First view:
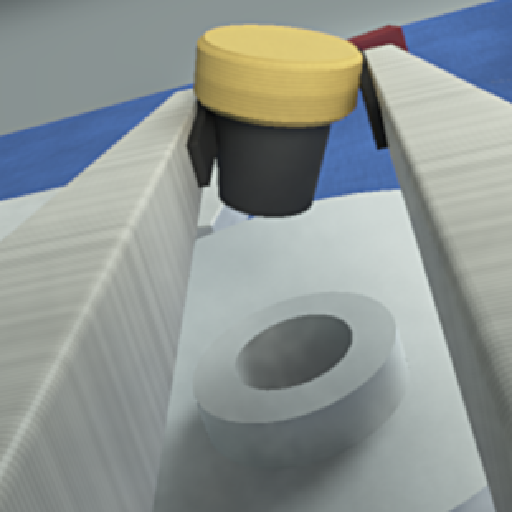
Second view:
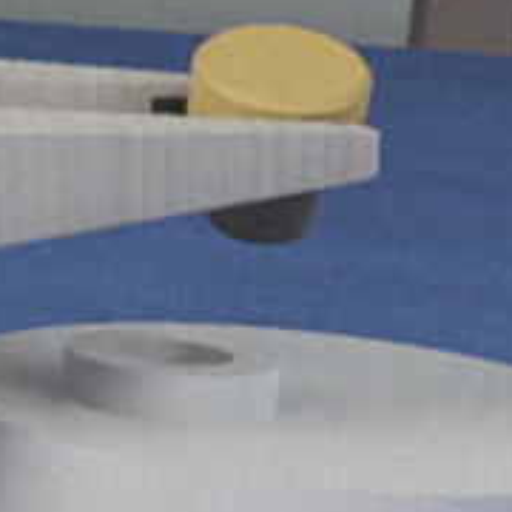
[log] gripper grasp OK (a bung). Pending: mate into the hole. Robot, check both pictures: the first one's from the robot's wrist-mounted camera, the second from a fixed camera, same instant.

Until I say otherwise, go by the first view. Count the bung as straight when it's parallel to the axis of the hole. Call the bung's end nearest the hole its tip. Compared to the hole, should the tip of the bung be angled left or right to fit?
Right.
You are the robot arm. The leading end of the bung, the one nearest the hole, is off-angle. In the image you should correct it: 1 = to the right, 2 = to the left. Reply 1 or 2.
1
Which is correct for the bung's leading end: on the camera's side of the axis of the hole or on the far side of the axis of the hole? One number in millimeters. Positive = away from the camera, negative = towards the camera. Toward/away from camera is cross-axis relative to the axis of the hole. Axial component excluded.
9
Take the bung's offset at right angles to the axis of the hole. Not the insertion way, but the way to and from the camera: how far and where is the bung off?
9 mm too far from the camera
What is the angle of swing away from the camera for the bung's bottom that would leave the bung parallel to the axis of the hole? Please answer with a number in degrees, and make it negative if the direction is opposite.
-6.5
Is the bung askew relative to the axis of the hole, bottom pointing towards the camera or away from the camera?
away
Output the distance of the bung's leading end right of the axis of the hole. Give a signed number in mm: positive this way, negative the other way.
3
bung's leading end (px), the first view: (265, 196)
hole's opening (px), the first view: (293, 349)
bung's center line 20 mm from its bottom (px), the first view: (278, 68)
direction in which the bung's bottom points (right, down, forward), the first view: [-0.10, 0.96, 0.25]
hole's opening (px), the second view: (172, 352)
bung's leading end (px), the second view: (257, 218)
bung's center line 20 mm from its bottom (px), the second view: (279, 89)
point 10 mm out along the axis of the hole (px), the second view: (179, 281)
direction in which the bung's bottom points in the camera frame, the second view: [-0.06, 0.79, 0.61]
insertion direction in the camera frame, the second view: [-0.07, 0.96, 0.26]
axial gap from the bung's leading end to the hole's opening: 20 mm
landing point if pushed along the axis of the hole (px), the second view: (242, 357)
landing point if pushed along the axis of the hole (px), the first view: (302, 312)
